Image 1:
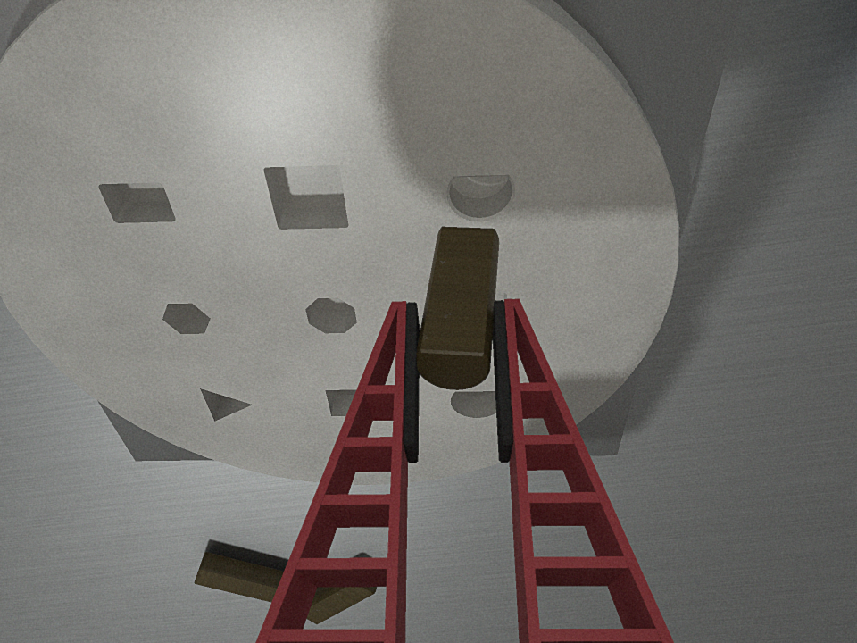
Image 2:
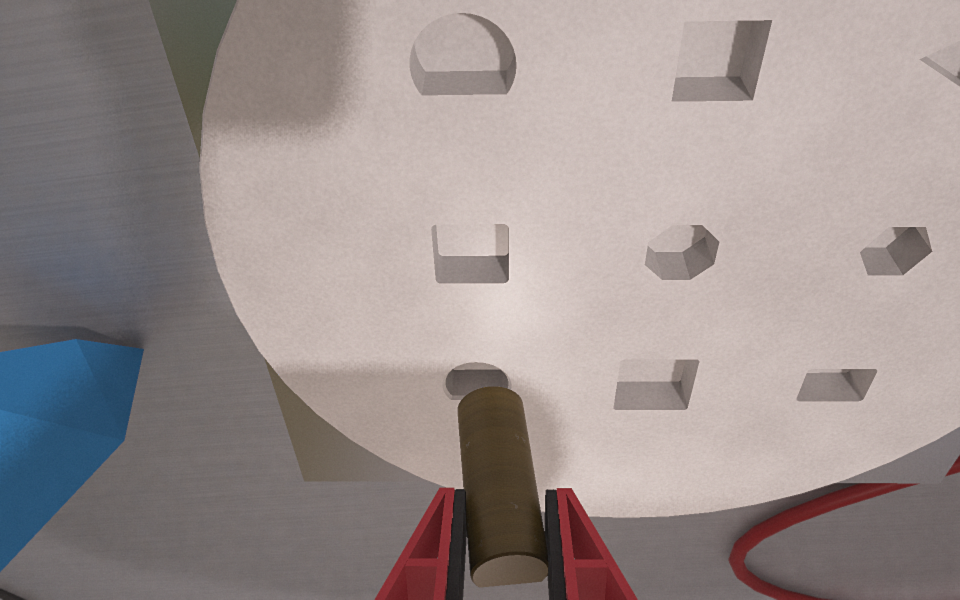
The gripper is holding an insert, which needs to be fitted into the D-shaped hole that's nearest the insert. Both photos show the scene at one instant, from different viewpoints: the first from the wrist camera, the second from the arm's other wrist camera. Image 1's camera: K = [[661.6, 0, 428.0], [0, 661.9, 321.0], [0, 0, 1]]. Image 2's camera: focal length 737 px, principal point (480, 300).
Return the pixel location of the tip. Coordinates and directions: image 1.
(468, 240)
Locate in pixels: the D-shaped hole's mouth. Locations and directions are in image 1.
(480, 193)
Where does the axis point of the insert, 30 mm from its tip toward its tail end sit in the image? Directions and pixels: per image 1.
(454, 345)
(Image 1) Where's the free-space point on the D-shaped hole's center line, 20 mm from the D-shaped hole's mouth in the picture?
(485, 252)
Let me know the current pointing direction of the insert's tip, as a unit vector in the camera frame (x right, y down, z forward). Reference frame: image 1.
[0.12, -0.70, 0.70]
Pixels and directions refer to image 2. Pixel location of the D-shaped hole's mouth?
(476, 385)
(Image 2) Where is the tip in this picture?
(490, 407)
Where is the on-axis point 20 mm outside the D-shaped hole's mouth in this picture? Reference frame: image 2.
(474, 464)
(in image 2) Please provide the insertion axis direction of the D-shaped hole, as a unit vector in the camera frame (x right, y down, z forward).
[0.02, -0.67, 0.74]
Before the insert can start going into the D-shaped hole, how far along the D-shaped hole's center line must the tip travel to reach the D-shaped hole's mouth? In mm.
9.8 mm
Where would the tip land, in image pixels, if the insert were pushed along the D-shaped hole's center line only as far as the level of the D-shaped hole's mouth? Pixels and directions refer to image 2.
(490, 370)
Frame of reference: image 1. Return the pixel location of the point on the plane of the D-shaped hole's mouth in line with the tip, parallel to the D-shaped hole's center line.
(466, 213)
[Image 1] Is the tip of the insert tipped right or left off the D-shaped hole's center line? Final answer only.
right
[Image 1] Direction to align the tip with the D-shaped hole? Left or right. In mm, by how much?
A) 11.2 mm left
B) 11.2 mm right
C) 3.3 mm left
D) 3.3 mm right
D
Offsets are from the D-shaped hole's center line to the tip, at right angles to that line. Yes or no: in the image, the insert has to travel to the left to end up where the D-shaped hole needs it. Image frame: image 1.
No
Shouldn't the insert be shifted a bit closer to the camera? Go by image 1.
Yes
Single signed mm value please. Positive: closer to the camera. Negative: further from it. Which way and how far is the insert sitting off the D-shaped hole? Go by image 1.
-4.7
